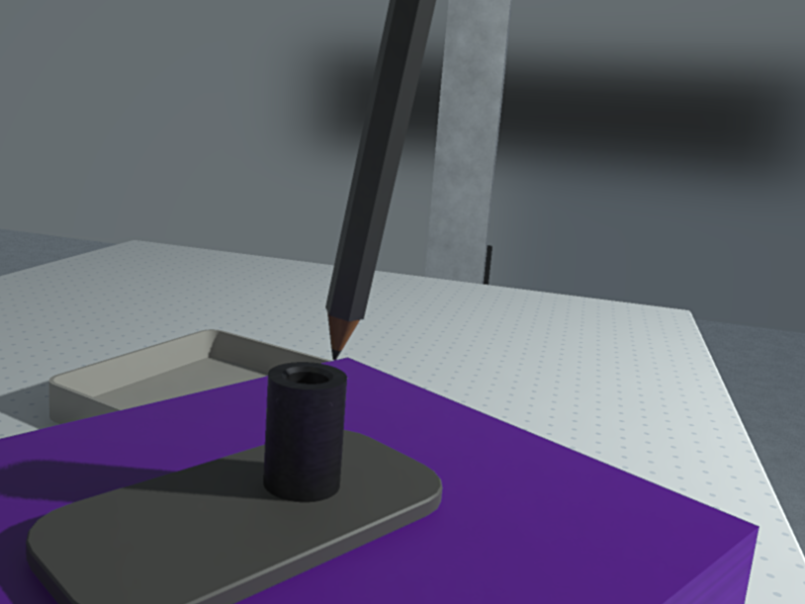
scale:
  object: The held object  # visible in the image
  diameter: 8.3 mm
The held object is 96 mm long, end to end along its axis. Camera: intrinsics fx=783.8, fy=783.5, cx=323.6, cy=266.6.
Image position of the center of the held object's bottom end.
(334, 359)
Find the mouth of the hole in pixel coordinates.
(307, 375)
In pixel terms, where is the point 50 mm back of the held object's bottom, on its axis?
(388, 113)
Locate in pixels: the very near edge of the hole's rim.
(306, 382)
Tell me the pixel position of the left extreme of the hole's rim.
(286, 373)
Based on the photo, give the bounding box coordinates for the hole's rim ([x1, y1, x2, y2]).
[286, 367, 329, 382]
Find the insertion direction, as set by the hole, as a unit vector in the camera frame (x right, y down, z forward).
[-0.06, 0.98, 0.21]
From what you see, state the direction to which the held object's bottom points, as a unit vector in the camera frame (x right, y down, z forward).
[-0.19, 0.93, 0.30]
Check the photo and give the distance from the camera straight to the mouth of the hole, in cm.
15.9 cm
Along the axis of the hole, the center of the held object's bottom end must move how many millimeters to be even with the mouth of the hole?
3.2 mm
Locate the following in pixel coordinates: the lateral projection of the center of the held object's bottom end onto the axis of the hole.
(308, 359)
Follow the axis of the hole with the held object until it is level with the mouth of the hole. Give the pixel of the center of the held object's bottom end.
(333, 374)
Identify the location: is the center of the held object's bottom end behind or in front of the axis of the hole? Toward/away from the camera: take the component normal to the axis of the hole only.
Behind
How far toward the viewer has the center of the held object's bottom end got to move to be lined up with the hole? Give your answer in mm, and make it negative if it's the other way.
1.2
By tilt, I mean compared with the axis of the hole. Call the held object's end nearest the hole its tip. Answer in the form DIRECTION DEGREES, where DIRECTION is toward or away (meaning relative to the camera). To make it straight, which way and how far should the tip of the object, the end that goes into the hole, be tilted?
toward 6
